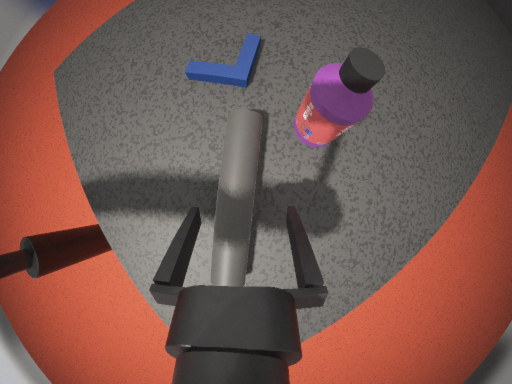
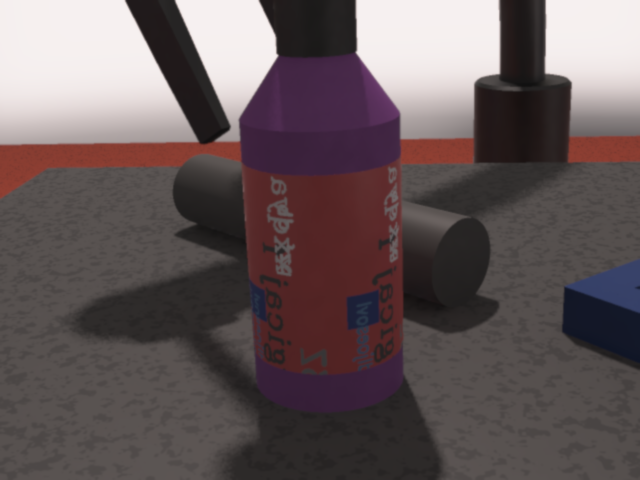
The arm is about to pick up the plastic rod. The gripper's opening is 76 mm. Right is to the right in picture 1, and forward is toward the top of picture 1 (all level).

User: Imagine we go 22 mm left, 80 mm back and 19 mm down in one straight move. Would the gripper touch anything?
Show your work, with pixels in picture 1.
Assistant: Path of the gripper's tip: (242, 214) to (223, 289)
Height above the table: 73 mm to 54 mm
Nothing is in the way.
Answer: No
